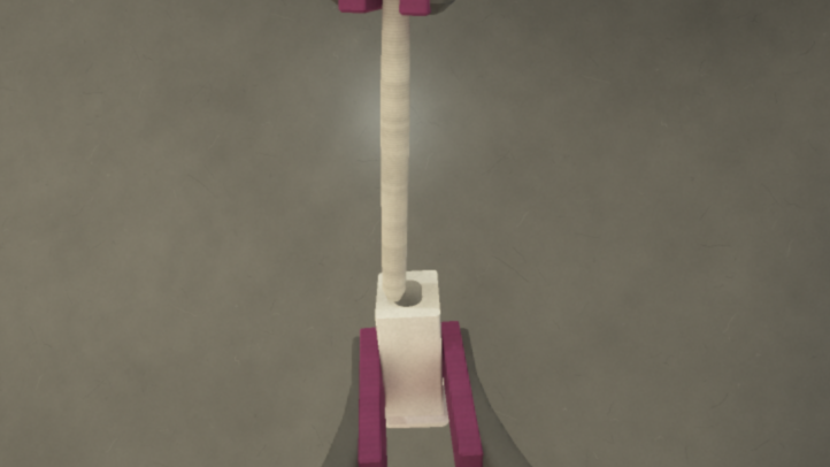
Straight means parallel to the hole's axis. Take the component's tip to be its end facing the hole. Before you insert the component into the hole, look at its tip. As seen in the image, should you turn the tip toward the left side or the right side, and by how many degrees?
The right side, 5 degrees

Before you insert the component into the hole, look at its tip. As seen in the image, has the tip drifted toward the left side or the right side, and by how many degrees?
The left side, 5 degrees

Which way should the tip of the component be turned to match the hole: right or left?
Right

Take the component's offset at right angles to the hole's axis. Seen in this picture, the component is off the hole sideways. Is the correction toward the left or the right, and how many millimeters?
Toward the right, 3.7 mm

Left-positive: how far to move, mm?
-3.7 mm

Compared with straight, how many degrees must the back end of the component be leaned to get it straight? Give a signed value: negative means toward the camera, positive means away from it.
+3°

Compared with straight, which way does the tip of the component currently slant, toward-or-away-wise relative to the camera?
Away from the camera
